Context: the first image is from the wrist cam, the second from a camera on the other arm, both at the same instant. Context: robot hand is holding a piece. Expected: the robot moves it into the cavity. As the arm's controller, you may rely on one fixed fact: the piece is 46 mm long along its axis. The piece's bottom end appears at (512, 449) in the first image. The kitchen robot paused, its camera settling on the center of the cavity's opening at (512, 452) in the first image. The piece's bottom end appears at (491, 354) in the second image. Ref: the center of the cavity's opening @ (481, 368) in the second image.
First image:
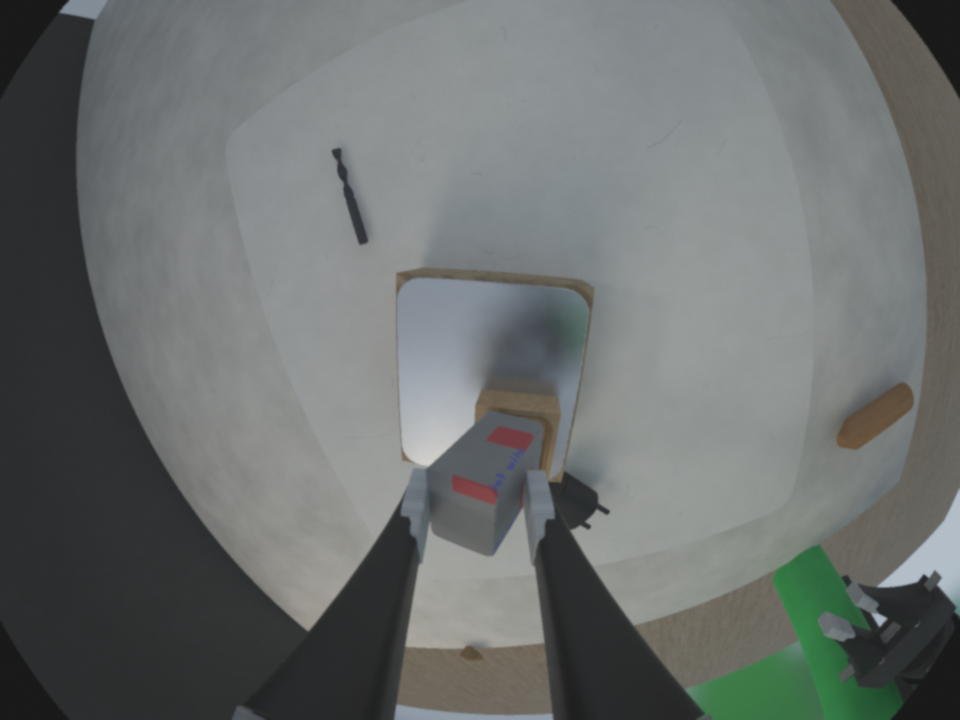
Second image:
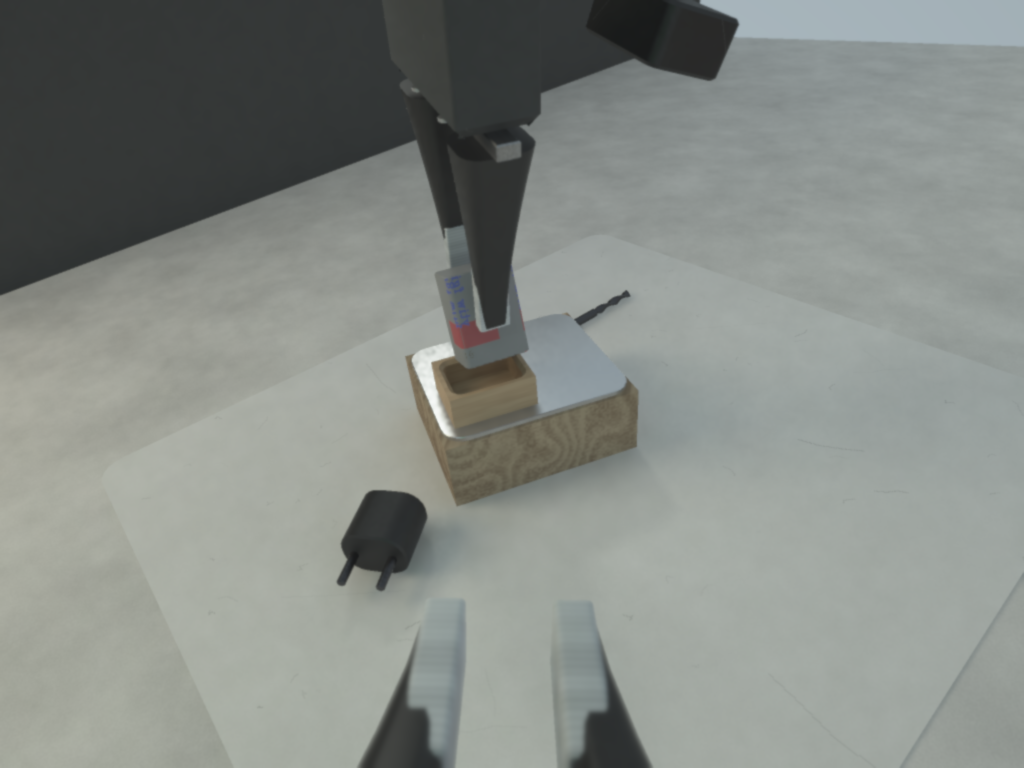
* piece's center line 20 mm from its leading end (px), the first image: (492, 474)
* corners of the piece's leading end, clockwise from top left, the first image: (487, 410), (543, 423), (535, 485), (485, 471)
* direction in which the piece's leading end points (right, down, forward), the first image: [0.45, -0.28, 0.85]
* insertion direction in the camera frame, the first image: [0.16, -0.32, 0.94]
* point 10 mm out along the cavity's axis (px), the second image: (479, 352)
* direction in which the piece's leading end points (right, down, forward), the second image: [0.20, 0.92, 0.33]
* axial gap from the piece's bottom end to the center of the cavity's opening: 6.5 mm
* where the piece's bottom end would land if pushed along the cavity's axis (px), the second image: (493, 365)
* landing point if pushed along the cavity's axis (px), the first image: (513, 441)

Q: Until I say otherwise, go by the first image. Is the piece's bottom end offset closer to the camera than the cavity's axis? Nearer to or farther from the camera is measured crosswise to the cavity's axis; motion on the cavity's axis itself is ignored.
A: yes

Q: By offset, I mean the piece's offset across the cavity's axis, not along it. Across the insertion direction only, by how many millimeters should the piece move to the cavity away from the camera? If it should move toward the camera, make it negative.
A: +6.3 mm

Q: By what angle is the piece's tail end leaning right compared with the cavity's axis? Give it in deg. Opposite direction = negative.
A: -17.7

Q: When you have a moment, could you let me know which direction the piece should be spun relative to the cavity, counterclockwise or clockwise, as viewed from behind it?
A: Clockwise

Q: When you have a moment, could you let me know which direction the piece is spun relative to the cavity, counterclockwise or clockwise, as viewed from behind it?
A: Counterclockwise
